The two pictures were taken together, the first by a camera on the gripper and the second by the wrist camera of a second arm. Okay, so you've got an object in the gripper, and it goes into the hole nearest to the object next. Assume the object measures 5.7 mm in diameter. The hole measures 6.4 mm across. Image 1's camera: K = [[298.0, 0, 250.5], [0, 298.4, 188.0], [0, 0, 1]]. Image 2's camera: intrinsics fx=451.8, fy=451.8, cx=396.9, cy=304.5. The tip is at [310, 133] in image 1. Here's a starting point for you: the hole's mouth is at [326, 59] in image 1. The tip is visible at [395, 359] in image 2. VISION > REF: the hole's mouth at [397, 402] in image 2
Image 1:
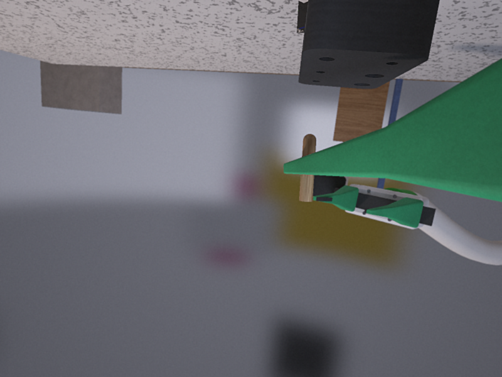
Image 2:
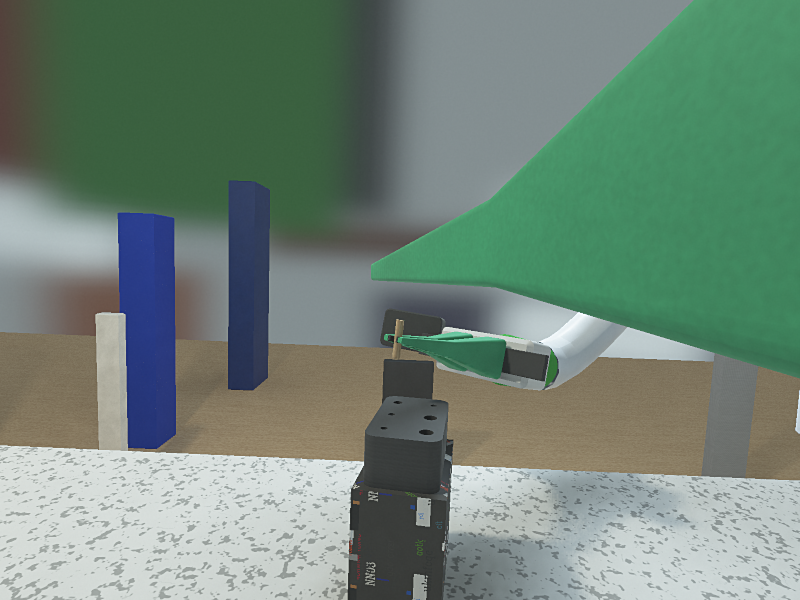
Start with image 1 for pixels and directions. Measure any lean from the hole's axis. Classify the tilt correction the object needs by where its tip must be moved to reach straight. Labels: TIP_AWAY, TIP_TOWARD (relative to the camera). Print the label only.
TIP_TOWARD
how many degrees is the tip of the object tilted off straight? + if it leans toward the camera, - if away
-5°
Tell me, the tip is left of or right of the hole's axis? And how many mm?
Left, 3 mm
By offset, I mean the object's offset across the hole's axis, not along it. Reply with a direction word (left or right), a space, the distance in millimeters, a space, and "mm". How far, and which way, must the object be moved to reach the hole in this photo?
right 3 mm
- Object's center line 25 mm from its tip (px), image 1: [306, 191]
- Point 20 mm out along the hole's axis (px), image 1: [320, 108]
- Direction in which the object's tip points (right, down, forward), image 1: [0.05, -0.99, -0.09]
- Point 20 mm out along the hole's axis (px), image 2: [398, 375]
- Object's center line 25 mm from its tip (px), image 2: [399, 325]
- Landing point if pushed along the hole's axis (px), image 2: [394, 401]
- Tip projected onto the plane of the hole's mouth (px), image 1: [319, 57]
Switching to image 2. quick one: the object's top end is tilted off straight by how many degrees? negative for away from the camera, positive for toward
-5°
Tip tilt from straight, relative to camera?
5° toward the camera.
